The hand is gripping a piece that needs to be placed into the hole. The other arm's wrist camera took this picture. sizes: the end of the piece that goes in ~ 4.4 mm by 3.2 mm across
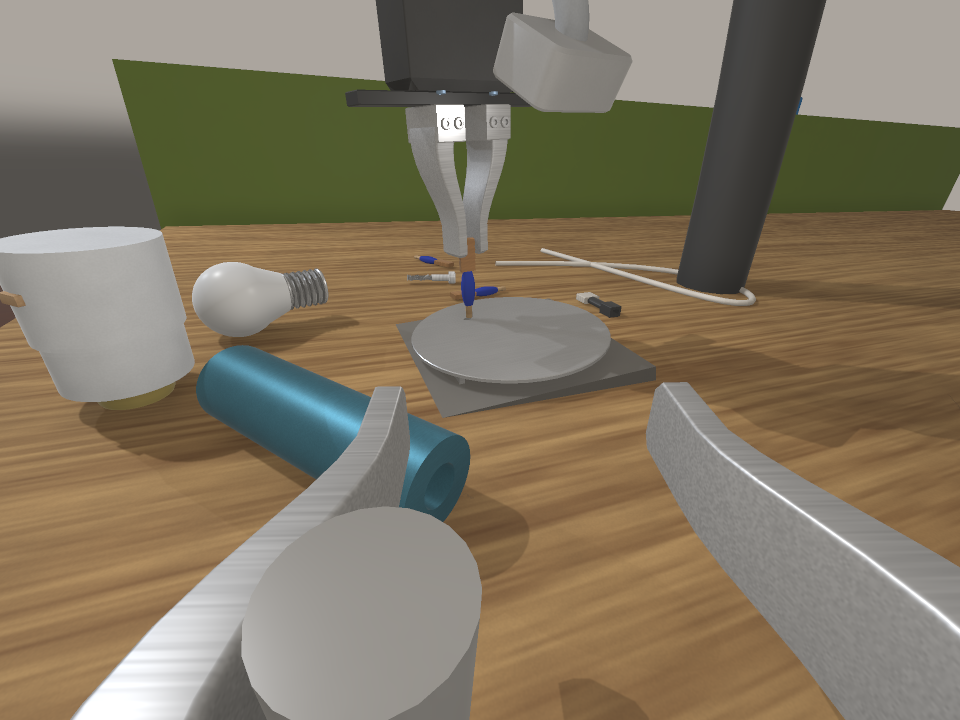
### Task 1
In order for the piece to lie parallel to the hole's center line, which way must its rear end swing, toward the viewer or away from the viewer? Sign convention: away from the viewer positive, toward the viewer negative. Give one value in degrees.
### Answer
3
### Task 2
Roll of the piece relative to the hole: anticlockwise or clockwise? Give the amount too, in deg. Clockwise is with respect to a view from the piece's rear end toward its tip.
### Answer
Can't tell exactly from this view: probably between 16° clockwise and 56° anticlockwise. I'd look again from closer, or from another side.
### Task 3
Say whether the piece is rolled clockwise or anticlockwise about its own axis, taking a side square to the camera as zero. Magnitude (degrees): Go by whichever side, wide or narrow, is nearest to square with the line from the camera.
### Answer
Hard to tell from this view: probably between 15° clockwise and 57° anticlockwise. I'd look again from closer, or from another side.
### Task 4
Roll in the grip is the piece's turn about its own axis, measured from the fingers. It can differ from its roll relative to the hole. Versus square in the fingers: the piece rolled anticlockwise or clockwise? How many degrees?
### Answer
Hard to tell from this view: somewhere between 28° clockwise and 44° anticlockwise. I'd look again from closer, or from another side.
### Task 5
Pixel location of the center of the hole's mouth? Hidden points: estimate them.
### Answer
[467, 318]
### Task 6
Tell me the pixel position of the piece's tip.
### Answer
[469, 317]
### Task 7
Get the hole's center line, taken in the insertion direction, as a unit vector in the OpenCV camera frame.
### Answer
[0.04, 0.88, 0.47]
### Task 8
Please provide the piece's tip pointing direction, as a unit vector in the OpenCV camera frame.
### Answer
[0.02, 0.86, 0.51]
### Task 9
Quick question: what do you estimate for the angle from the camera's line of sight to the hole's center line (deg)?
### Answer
68
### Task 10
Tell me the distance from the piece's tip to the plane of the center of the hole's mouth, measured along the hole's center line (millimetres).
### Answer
1.5
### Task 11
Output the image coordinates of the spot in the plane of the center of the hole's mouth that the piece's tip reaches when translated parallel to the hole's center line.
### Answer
[469, 319]
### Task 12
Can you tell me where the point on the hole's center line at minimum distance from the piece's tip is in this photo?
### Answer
[467, 317]
